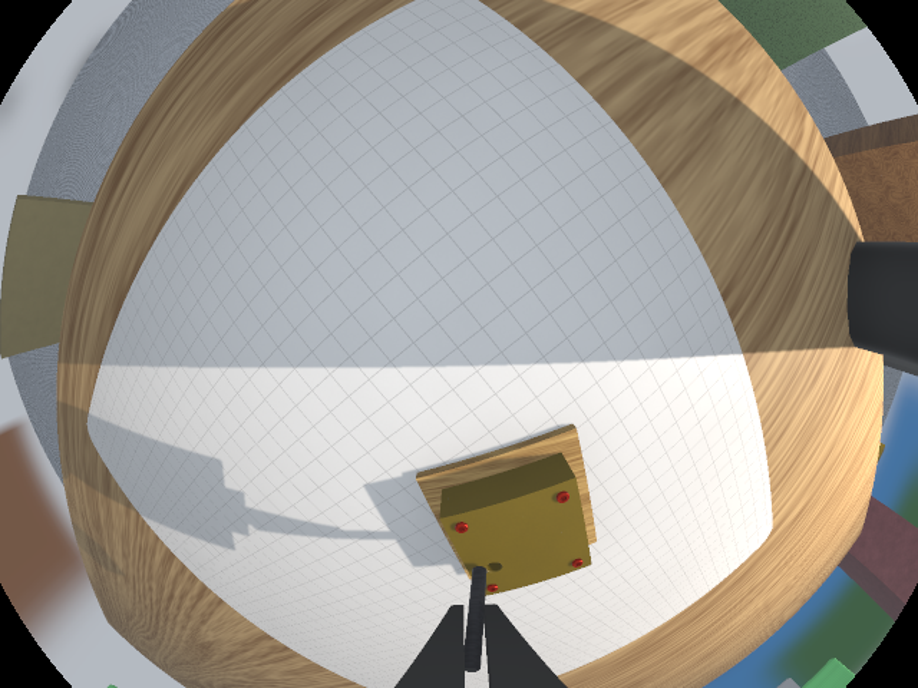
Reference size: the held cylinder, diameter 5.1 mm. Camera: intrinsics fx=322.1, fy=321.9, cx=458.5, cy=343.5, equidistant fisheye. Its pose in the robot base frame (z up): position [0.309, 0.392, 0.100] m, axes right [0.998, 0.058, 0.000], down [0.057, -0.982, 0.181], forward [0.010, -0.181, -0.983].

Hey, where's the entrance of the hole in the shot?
(493, 567)
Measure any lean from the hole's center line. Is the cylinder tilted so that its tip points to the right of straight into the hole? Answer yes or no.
yes
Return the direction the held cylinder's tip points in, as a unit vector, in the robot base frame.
[0.10, 0.01, -1.00]
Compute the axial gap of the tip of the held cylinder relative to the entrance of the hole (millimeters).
1.4 mm
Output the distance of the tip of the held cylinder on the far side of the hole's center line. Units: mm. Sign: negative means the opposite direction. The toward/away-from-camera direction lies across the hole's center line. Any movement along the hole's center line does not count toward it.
-1.5
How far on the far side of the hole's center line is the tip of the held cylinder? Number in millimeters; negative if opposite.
-1.5
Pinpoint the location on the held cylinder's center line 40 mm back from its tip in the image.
(471, 667)
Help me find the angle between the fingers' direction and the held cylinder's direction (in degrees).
12°
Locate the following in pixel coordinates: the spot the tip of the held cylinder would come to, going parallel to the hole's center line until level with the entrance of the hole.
(479, 566)
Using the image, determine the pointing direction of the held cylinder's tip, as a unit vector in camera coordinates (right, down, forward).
[0.10, -0.19, 0.98]
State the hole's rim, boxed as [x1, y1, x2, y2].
[486, 562, 501, 572]
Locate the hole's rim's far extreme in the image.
(494, 571)
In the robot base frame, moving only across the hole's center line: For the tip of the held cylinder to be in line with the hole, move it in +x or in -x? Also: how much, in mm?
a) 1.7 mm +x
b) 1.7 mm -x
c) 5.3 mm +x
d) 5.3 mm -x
c
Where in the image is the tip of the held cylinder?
(479, 569)
